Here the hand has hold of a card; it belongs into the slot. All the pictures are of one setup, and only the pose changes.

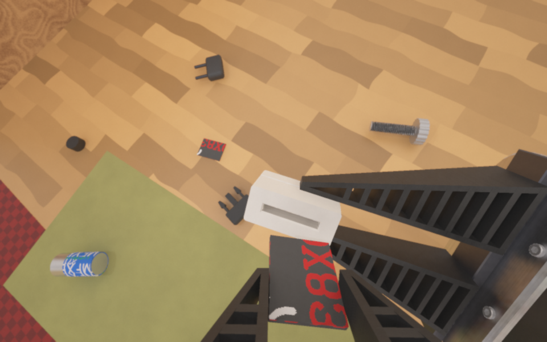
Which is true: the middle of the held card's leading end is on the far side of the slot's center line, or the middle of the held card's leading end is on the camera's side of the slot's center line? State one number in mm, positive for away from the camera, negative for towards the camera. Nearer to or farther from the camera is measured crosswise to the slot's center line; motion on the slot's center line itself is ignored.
4.3
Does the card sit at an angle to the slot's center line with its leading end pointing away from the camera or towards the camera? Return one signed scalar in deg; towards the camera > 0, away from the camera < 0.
13
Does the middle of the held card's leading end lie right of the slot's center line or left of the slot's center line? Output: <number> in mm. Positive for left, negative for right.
-5.7
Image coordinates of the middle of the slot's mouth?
[290, 217]
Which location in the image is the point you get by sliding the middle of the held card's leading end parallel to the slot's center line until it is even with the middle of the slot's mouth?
[301, 229]

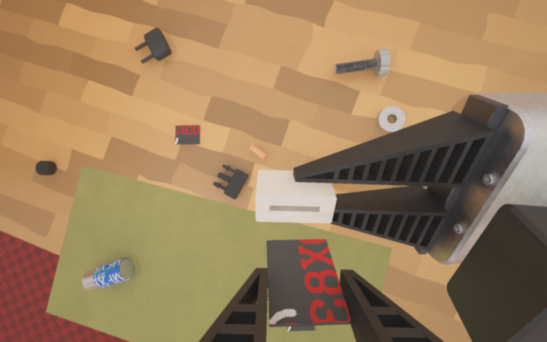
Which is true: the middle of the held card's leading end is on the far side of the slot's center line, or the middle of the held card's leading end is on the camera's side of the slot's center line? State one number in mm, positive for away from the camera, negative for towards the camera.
-6.6
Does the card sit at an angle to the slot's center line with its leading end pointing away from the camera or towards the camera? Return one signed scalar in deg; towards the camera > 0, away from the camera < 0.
-1
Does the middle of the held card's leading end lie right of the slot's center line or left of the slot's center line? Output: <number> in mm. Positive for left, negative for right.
0.9
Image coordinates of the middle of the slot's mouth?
[294, 209]
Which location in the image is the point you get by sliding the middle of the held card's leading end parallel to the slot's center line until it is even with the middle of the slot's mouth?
[292, 199]

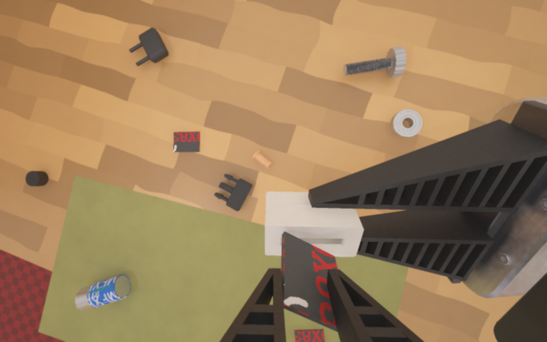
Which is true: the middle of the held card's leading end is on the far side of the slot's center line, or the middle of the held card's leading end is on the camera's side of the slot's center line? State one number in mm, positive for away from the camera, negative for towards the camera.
-1.7
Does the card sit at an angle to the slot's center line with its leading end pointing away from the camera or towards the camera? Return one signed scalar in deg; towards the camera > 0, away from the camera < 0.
-9
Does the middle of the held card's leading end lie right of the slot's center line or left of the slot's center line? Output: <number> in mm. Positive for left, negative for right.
1.7
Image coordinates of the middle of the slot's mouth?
[312, 242]
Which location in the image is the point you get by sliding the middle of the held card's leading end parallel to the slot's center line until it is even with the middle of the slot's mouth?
[307, 239]
